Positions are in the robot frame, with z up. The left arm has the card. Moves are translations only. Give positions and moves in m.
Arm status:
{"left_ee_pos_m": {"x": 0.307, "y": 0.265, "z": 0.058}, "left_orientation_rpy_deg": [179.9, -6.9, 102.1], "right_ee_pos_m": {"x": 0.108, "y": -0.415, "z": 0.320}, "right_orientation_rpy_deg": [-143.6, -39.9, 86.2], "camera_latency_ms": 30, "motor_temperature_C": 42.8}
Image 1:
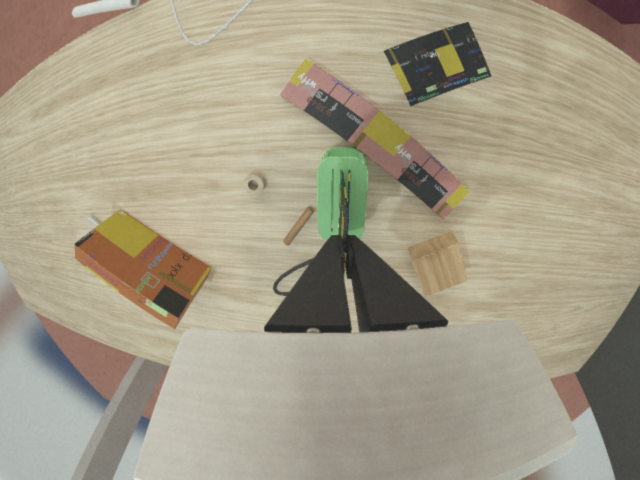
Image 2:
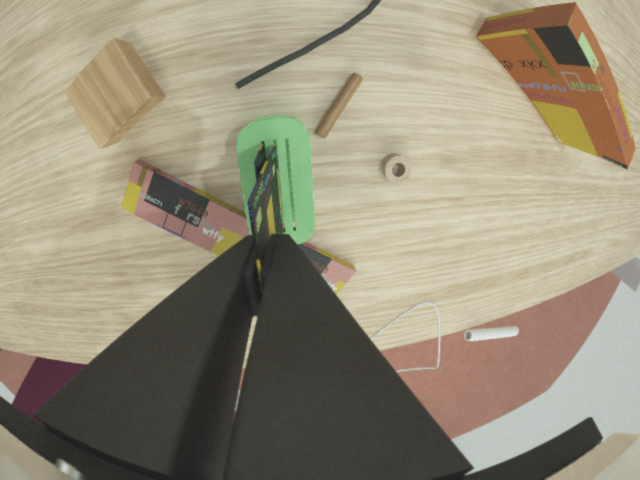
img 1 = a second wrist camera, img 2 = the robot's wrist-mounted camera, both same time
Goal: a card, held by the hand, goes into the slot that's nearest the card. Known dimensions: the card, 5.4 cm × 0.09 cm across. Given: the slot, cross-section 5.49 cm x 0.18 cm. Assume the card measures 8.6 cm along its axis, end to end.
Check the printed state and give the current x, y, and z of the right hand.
{"x": 0.108, "y": -0.415, "z": 0.320}
